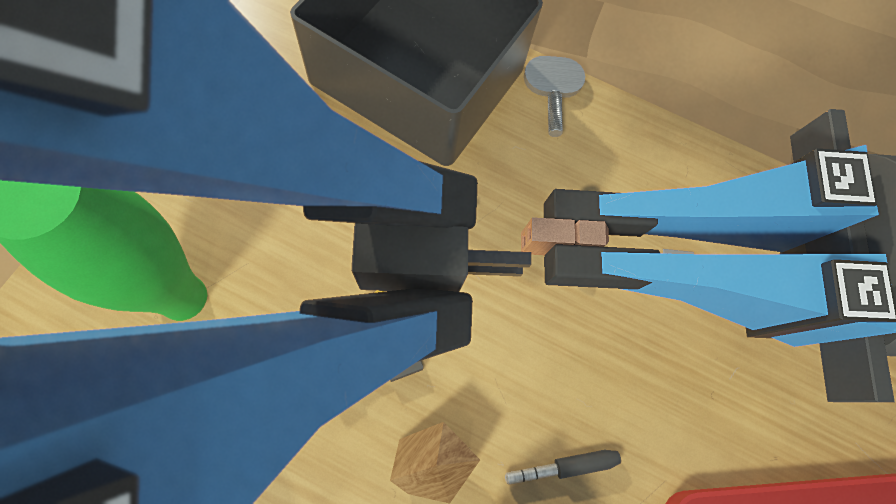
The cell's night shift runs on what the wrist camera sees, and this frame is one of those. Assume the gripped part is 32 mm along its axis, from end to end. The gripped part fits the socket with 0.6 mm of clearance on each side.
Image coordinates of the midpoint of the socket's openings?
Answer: (526, 236)
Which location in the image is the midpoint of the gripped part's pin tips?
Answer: (525, 264)
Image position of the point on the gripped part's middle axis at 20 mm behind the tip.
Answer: (422, 260)
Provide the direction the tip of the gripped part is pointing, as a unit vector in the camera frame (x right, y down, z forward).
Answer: [1.00, 0.04, 0.06]
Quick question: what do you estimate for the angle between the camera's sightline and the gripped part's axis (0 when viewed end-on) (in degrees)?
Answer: 78
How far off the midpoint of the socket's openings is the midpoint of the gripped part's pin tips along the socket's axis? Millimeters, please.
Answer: 13.9 mm
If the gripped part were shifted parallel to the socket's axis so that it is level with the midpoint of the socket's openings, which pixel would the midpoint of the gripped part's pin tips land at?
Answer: (596, 268)
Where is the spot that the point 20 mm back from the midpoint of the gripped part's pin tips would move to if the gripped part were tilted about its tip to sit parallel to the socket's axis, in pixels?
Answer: (422, 259)
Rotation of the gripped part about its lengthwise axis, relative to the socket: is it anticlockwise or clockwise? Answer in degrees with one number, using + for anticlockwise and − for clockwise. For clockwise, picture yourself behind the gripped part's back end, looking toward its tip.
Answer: -1
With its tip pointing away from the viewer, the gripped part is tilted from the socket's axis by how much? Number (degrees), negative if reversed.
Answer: -1
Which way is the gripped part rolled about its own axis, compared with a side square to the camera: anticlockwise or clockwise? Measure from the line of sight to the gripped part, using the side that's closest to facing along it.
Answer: anticlockwise
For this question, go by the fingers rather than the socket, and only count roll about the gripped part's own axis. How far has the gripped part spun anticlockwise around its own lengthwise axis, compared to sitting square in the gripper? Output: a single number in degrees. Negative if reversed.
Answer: 16
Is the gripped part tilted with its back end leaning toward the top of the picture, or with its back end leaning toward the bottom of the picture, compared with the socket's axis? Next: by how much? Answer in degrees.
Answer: 1° down
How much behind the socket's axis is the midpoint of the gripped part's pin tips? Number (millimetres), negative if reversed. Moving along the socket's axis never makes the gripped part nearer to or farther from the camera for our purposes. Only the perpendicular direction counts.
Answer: -65.5
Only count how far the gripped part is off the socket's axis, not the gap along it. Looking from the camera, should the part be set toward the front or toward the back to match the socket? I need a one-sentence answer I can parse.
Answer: It should be set toward the back.
